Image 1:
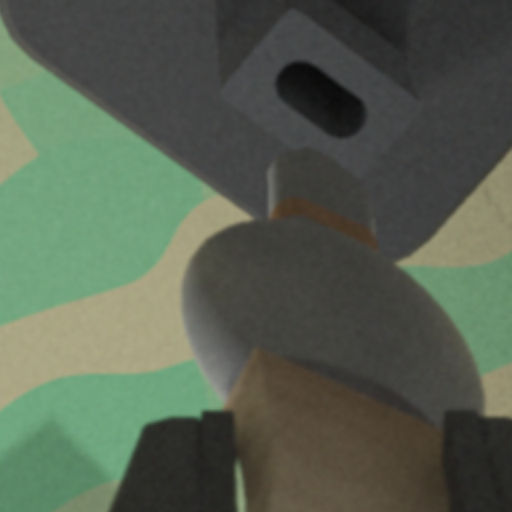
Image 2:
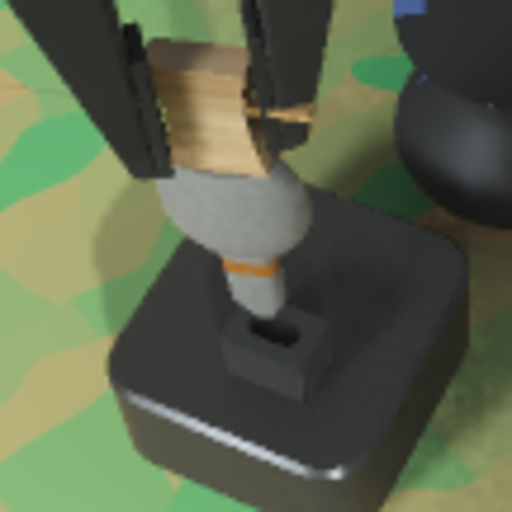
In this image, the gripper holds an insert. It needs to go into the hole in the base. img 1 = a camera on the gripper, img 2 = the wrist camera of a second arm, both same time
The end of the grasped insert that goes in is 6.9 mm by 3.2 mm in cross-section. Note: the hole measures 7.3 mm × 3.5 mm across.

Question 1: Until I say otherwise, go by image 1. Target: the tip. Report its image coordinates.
(317, 160)
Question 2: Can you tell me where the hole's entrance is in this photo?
(321, 99)
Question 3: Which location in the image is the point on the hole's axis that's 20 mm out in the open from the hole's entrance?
(348, 233)
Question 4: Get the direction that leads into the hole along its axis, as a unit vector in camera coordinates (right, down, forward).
[-0.02, -0.27, 0.96]
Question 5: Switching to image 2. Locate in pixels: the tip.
(264, 312)
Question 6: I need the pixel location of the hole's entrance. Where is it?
(274, 329)
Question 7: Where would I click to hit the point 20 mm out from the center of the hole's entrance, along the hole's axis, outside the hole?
(258, 242)
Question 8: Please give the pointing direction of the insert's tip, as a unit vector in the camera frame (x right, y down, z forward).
[0.06, 0.48, 0.87]
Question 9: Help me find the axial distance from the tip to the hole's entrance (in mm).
7 mm
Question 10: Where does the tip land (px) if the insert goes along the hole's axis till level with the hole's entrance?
(269, 340)
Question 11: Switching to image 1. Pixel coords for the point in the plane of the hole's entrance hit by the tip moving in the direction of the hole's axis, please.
(309, 119)
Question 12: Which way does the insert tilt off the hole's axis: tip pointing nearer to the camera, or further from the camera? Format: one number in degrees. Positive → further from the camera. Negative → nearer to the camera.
1.3
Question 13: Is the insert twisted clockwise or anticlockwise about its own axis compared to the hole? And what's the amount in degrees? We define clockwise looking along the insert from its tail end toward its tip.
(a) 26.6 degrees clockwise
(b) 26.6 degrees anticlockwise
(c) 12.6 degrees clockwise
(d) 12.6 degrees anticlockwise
d
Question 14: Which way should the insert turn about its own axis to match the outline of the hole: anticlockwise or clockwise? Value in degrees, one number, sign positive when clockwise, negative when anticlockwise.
12.6
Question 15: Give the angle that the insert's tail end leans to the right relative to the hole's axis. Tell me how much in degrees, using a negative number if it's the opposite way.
-2.3
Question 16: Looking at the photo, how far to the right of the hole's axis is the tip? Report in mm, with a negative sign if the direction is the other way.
-1
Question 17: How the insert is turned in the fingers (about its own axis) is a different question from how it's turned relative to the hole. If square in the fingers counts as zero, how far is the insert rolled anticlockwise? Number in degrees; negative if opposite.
-25.8
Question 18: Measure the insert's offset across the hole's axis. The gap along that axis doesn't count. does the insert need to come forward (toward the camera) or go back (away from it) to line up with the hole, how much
forward, 1 mm
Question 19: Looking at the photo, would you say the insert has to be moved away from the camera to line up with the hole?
No
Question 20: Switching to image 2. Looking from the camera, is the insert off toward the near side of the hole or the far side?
Near side
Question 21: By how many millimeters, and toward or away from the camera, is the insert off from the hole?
1 mm toward the camera.
